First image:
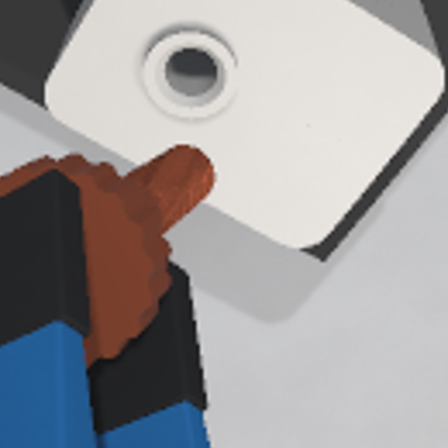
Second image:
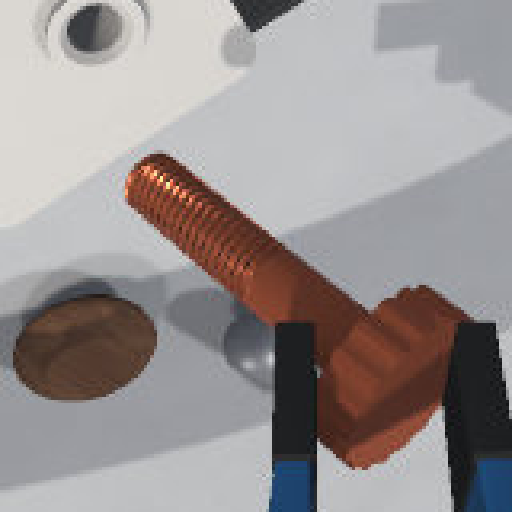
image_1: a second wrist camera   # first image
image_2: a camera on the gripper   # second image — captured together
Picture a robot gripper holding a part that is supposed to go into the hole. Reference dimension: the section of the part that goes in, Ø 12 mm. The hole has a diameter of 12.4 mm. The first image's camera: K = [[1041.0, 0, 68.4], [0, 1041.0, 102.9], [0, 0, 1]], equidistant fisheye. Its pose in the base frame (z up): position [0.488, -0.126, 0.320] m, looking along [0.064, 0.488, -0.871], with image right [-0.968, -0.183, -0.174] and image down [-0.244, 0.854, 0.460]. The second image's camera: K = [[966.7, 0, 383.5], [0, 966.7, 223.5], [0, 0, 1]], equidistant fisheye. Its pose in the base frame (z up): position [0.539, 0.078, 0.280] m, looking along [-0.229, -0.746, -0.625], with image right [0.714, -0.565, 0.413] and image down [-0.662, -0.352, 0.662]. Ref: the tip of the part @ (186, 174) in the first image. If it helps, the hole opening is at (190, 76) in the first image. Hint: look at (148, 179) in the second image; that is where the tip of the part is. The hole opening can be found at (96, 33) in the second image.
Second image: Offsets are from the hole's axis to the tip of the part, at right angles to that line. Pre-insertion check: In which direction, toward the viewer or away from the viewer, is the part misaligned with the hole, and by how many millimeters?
Away from the viewer, 3 mm

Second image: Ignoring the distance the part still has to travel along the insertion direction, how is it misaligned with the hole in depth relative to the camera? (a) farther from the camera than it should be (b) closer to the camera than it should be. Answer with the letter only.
a

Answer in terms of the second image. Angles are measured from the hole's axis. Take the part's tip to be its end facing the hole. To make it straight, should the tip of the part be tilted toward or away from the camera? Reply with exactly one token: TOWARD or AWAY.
AWAY

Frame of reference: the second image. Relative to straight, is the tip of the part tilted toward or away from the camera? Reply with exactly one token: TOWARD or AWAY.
TOWARD

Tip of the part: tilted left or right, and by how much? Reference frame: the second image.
Left by 22°
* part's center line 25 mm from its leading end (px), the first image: (144, 204)
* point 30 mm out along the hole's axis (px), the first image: (180, 140)
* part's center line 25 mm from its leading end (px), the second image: (238, 254)
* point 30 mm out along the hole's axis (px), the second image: (127, 115)
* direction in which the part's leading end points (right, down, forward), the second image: [-0.73, -0.52, 0.45]
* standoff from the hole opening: 46 mm
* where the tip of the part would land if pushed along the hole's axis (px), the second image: (98, 45)
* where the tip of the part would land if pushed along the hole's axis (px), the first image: (201, 69)
